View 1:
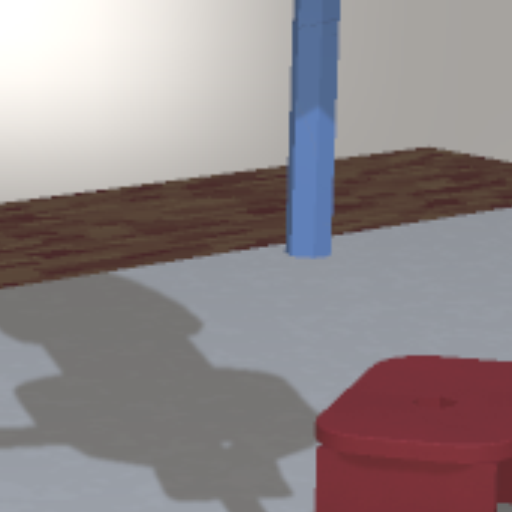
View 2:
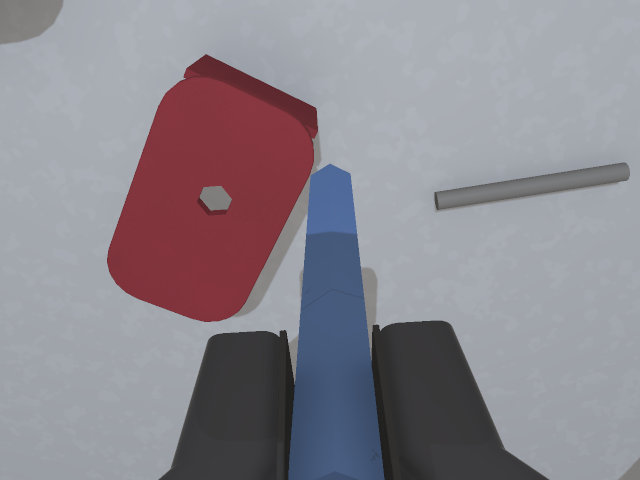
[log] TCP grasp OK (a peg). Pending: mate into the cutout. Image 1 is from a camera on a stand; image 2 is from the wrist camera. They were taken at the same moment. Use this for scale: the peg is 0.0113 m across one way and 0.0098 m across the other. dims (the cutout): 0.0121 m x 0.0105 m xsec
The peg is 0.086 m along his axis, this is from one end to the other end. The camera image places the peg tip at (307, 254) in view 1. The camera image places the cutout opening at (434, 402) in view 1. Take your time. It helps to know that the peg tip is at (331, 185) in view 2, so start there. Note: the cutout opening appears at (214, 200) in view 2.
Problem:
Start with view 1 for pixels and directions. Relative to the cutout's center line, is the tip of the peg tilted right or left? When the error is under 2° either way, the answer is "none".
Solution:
none

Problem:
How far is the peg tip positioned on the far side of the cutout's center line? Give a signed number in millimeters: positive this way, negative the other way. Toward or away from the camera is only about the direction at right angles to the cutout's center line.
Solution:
-29.1

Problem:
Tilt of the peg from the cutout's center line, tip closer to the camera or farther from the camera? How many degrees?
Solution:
2° closer

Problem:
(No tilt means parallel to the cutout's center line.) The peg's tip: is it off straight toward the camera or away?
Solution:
Toward, by 2°.
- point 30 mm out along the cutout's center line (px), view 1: (438, 287)
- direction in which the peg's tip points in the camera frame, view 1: [-0.05, 0.95, 0.32]
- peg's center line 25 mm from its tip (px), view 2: (331, 231)
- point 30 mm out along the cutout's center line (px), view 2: (197, 240)
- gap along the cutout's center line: 43.6 mm
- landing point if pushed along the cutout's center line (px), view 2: (325, 137)
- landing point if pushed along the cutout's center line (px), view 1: (306, 429)
